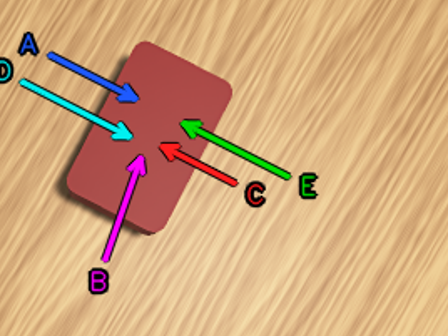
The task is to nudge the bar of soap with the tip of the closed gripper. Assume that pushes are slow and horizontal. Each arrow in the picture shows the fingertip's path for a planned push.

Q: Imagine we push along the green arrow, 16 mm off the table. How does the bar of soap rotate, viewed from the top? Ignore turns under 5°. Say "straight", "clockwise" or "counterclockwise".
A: counterclockwise
